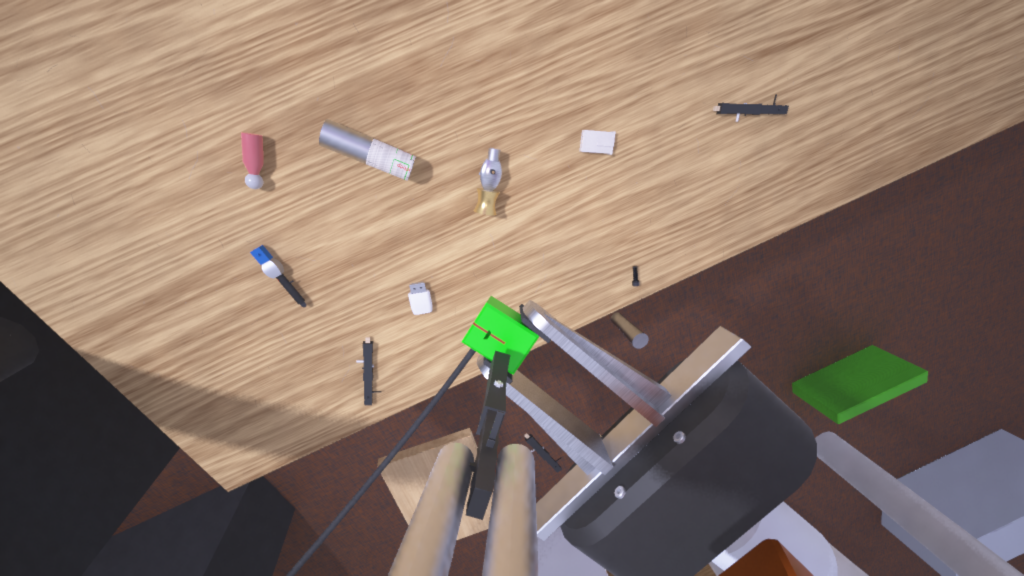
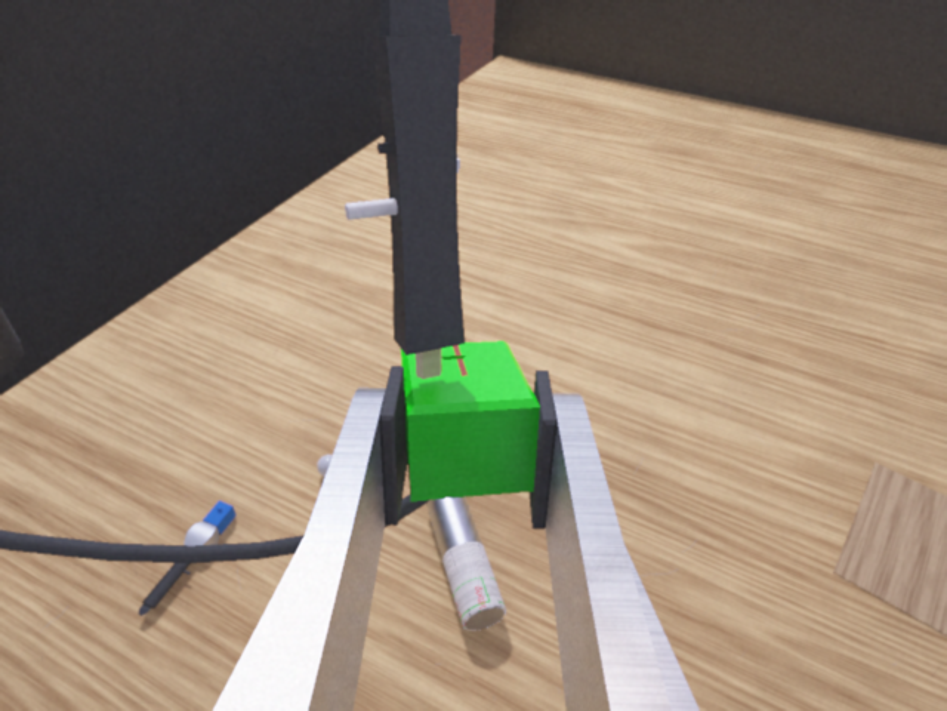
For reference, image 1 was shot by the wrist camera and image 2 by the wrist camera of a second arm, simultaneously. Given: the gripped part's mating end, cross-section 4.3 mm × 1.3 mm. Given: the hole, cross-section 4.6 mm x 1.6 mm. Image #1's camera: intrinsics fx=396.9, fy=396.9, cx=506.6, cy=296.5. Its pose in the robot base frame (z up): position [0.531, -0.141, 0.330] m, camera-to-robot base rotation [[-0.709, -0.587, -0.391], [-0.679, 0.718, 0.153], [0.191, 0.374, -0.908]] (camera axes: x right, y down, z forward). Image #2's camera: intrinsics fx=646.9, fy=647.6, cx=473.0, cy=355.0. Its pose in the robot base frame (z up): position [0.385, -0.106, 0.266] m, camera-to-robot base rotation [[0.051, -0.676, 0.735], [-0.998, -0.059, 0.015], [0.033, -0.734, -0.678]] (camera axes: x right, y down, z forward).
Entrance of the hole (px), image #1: (487, 335)
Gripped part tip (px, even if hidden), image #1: (500, 357)
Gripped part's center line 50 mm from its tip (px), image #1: (490, 427)
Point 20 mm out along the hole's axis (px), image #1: (480, 351)
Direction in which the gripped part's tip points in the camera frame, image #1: [0.04, -0.24, 0.97]
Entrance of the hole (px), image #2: (453, 357)
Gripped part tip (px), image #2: (430, 375)
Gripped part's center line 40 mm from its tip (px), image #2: (418, 101)
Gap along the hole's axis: 1 mm
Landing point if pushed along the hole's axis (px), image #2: (430, 381)
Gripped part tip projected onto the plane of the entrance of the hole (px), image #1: (500, 356)

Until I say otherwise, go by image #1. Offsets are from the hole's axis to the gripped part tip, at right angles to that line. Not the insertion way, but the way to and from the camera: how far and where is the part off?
6 mm too far from the camera

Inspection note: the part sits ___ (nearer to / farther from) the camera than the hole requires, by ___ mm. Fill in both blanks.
Farther from, 6 mm

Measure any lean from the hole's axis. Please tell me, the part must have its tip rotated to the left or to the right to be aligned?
To the right.

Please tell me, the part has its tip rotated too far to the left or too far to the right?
Too far to the left.

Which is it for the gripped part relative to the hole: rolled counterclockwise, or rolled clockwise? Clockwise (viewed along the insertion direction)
Counterclockwise

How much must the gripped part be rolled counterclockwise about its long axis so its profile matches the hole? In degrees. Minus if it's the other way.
-15

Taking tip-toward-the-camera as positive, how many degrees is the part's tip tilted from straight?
2 degrees
